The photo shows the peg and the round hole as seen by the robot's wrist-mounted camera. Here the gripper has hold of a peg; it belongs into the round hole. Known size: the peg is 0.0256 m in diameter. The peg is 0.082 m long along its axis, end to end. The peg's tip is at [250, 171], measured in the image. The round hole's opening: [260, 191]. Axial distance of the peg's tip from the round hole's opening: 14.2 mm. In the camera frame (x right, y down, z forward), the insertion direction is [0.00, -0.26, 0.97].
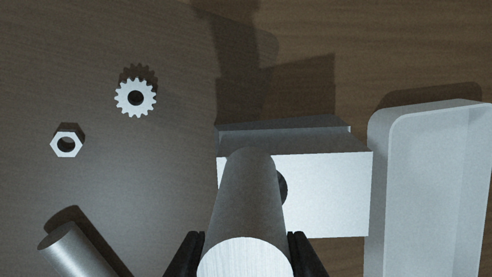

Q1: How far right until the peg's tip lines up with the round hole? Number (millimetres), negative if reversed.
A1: +4.6
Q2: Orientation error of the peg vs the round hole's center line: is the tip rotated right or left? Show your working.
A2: Tip at [250, 171]
50 mm back along its center line: [247, 221]
If it were straight, that would be at [251, 221]
The difference has a component of 4.1 px left
At about 2.85 px/mm, that's 4.1 / 2.85 = 1.4 mm
Its back end leans asin(1.4 / 50) = 2° that way, so its tip points right
Answer: right
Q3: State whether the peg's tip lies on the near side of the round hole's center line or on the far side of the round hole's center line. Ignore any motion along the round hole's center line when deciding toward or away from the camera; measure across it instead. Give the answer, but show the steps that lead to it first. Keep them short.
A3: Tip at [250, 171], round hole at [260, 191]
Gap along the axis ≈ 14.2 mm
Pushed straight in, it lands at [249, 162]
Its miss has a component of 29.6 px to the near side
Scale that way ≈ 1.75 px/mm
Offset = 29.6 / 1.75 = 16.9 mm
Answer: near side
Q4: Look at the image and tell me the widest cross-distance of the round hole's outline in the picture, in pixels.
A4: 55 px
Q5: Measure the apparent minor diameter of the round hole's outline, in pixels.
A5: 51 px
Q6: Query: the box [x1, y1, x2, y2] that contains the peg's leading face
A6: [224, 146, 276, 195]
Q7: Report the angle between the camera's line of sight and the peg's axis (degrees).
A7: 20°
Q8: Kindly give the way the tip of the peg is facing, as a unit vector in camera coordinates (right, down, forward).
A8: [0.03, -0.26, 0.97]
